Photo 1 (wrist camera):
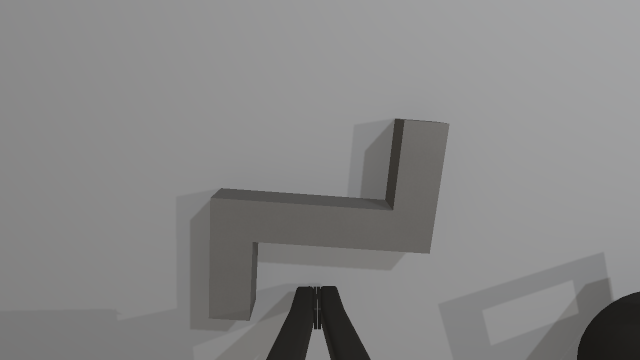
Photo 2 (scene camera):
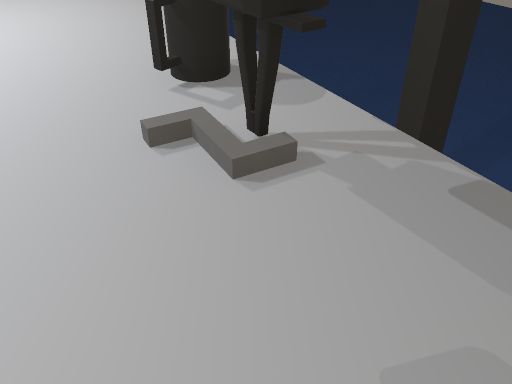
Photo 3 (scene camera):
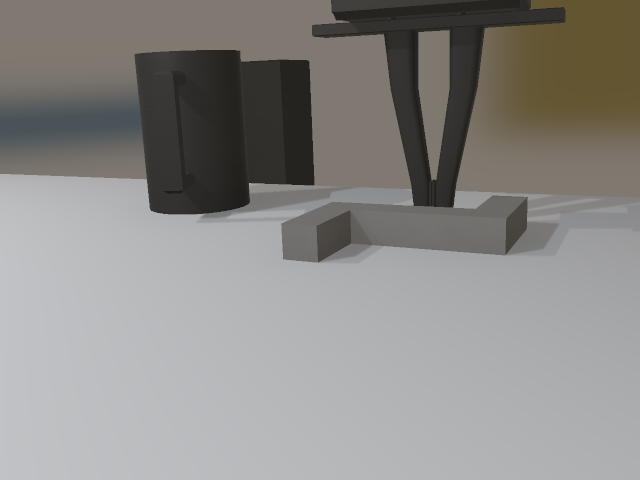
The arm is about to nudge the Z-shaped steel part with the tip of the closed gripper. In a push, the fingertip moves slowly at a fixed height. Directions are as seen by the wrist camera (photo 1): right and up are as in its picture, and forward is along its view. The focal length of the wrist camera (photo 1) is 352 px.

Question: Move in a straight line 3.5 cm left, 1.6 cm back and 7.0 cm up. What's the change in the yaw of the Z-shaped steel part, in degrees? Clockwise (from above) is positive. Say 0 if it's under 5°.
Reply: 39

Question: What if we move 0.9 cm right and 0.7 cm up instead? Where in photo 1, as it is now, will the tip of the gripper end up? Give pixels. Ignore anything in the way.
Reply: (336, 280)
